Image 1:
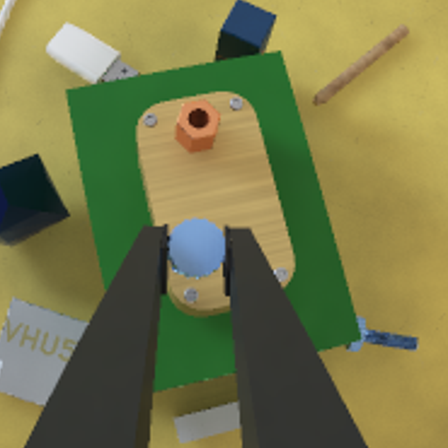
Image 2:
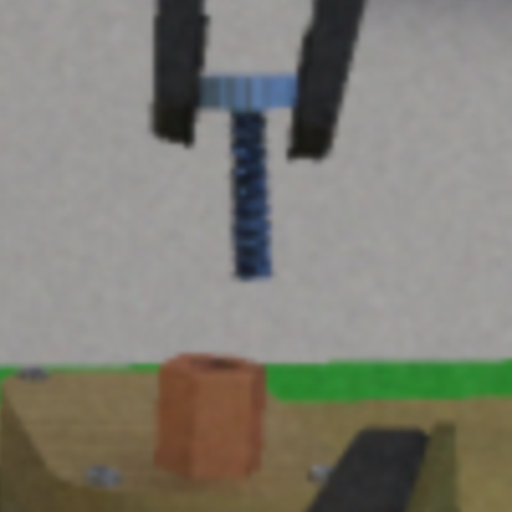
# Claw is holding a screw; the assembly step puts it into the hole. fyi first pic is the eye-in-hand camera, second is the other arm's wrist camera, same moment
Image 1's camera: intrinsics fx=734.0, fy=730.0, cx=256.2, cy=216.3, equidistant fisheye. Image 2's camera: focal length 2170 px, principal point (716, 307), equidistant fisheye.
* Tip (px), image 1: (181, 264)
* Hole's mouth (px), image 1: (198, 118)
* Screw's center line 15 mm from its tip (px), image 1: (189, 255)
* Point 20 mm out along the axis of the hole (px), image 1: (203, 91)
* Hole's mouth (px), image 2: (213, 363)
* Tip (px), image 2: (252, 277)
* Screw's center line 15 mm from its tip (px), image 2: (249, 172)
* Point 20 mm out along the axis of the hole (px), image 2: (224, 201)
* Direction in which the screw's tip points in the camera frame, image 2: [0.01, 0.99, 0.14]
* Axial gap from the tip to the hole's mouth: 3.6 mm
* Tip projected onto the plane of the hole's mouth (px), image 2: (251, 303)
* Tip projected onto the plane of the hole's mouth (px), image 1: (180, 266)
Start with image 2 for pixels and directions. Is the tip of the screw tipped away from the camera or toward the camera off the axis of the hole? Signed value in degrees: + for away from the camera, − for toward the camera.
-2
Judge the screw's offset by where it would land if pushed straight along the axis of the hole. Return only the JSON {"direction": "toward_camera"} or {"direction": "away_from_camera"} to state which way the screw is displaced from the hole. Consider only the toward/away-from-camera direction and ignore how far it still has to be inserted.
{"direction": "away_from_camera"}
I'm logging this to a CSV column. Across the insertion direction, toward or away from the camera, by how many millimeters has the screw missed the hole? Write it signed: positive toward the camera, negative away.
-44.9
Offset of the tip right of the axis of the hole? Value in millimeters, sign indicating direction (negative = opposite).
+4.4
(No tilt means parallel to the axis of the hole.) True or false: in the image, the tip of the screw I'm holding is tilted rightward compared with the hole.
True
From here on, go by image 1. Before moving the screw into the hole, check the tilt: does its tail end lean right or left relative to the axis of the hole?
Right
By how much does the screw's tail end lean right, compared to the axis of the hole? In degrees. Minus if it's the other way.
+6
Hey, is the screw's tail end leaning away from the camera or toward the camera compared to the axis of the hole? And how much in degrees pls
Toward, 1°
